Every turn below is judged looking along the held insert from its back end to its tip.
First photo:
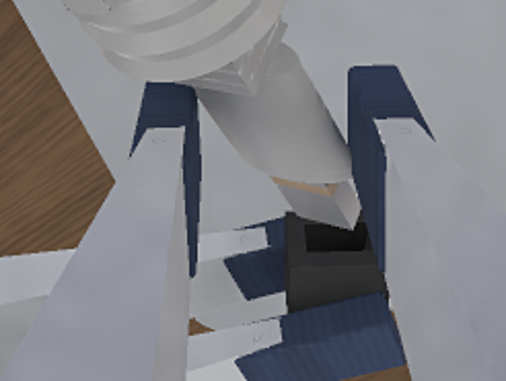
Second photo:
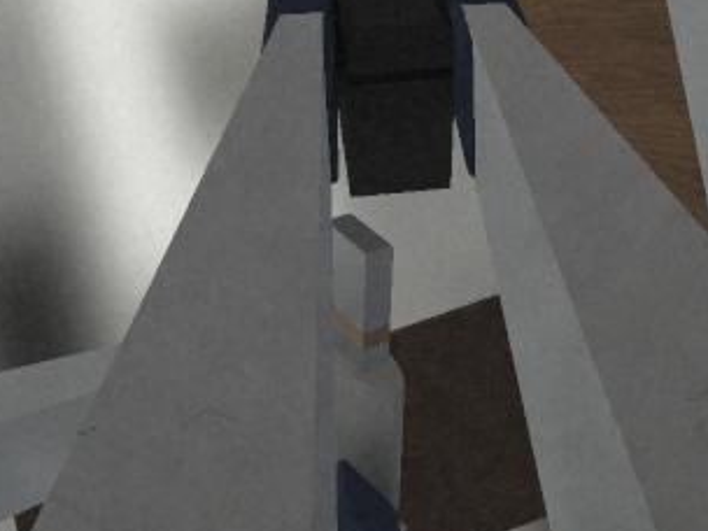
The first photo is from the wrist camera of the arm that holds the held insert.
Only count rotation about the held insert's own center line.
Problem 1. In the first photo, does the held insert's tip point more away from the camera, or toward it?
Away
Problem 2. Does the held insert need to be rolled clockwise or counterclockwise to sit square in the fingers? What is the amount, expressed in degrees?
27 deg counterclockwise
